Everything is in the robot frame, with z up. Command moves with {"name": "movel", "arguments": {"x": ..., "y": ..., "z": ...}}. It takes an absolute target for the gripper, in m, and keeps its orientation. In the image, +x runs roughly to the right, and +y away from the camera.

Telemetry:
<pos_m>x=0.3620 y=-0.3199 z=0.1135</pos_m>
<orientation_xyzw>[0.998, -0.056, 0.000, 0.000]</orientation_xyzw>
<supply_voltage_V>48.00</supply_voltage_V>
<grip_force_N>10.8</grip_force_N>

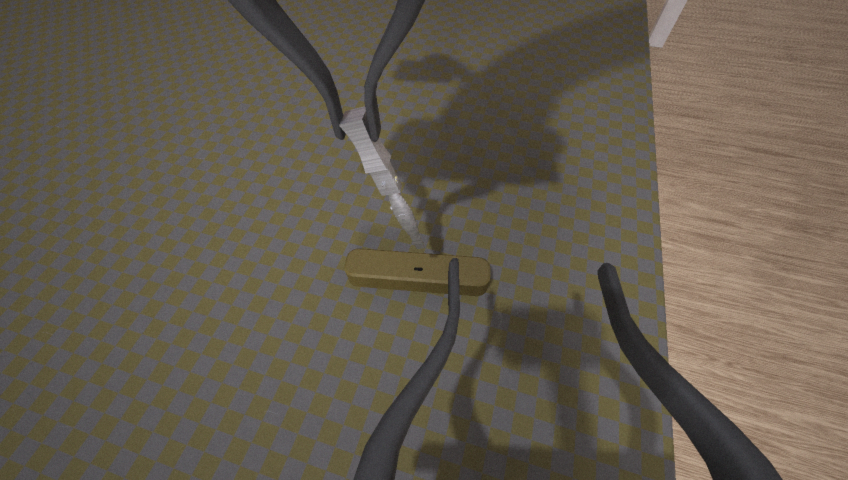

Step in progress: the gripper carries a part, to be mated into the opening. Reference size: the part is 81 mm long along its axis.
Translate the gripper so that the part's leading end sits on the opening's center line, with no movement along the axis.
{"name": "movel", "arguments": {"x": 0.3596, "y": -0.3173, "z": 0.1135}}
